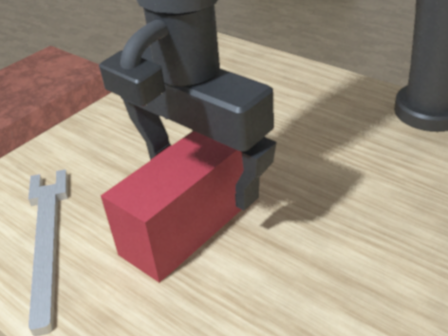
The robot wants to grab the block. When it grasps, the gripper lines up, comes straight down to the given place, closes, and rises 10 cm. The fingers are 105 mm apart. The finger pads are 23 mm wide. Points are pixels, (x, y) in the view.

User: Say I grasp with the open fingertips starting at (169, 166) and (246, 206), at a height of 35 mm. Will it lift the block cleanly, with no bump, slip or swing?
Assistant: Yes
